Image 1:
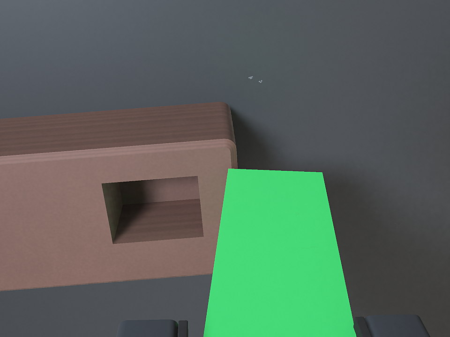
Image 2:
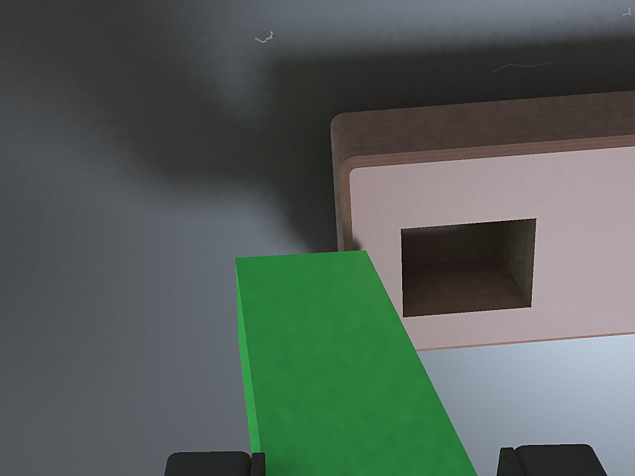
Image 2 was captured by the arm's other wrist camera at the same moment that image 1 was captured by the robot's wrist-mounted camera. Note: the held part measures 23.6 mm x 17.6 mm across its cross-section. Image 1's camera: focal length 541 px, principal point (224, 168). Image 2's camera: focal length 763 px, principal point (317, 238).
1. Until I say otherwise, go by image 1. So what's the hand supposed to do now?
Swing the held part's rear end 6° right, pivoting on its tip. Turn it 4° counterclockwise, as seen from its rear end. Shift the held part 31.4 mm left and 2.7 mm farther from the camera. Then slide it straight in.

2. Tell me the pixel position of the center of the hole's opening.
(154, 210)

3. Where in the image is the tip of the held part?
(273, 198)

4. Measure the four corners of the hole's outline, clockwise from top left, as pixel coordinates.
(101, 183), (197, 175), (203, 236), (112, 244)

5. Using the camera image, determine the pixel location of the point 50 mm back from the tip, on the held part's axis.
(276, 334)

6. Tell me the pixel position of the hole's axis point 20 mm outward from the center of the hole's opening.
(147, 254)

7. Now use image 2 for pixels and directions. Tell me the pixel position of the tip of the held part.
(300, 293)

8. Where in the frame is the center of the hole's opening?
(467, 269)

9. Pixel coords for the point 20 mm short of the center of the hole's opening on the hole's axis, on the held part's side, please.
(494, 324)

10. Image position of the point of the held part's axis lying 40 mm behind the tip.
(339, 431)

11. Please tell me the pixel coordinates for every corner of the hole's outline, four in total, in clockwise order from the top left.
(400, 228), (536, 218), (531, 307), (402, 317)

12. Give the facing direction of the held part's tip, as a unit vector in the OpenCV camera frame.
[-0.15, -0.41, 0.90]

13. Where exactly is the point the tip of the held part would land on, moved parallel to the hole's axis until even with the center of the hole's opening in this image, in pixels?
(300, 290)

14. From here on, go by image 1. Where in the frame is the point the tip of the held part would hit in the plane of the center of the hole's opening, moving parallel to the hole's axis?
(272, 196)

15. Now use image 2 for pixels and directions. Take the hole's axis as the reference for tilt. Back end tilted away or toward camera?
away

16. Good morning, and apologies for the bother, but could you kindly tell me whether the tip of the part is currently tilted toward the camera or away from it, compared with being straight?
Toward
